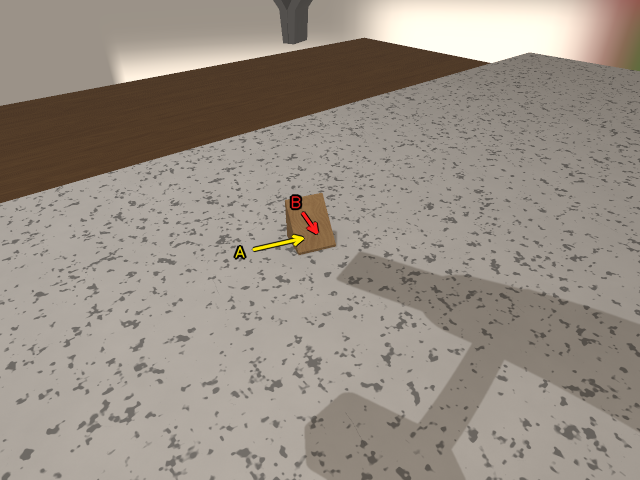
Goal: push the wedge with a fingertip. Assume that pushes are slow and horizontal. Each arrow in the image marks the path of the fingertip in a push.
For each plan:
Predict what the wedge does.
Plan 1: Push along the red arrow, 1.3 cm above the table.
It slides, and turns clockwise by about 50° (seen from above).
